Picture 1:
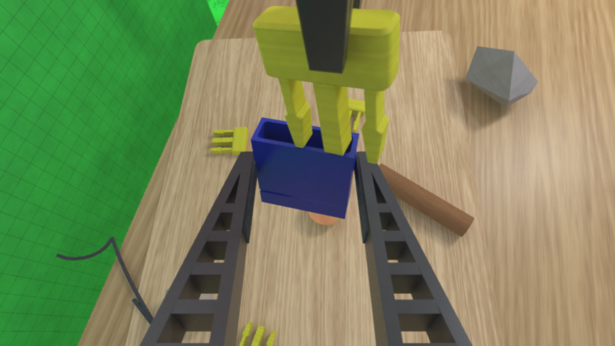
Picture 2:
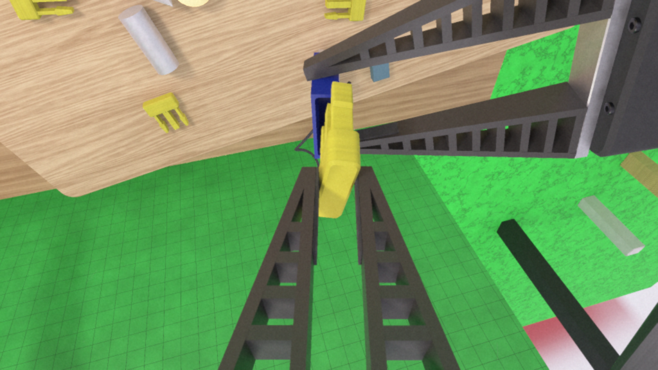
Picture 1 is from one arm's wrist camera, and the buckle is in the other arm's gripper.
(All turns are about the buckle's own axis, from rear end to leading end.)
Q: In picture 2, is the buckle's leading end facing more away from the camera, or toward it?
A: away
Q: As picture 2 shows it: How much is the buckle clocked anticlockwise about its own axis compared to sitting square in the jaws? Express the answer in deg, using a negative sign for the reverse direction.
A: -11
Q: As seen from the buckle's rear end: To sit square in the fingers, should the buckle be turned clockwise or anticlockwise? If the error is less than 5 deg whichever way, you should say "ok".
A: anticlockwise
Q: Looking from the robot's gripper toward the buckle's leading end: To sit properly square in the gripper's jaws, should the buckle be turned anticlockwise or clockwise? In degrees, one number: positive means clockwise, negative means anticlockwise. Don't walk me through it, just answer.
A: -11
